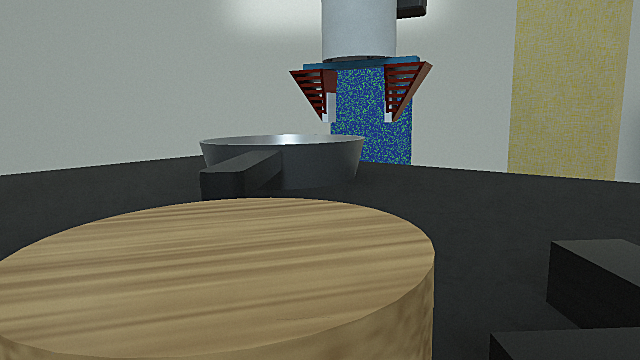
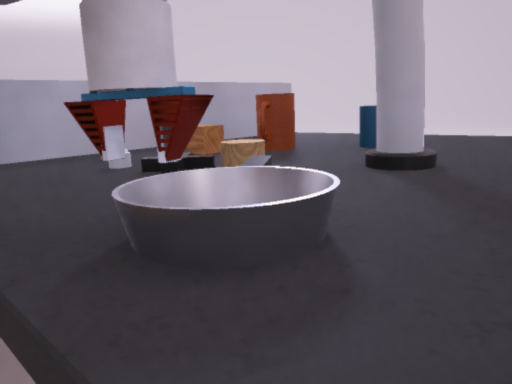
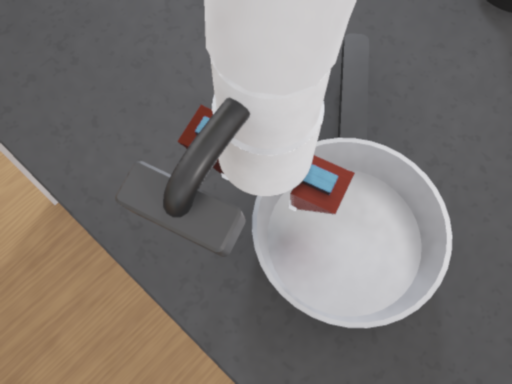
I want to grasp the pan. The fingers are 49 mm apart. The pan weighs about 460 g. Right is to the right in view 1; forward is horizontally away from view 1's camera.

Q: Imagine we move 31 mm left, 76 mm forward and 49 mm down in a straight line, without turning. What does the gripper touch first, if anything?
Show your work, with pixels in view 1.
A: Path of the gripper's tip: [358, 122] to [322, 167]
Height above the table: 50 mm to 1 mm
After 40 mm, a finger hits the pan at [363, 137].
Answer: The pan
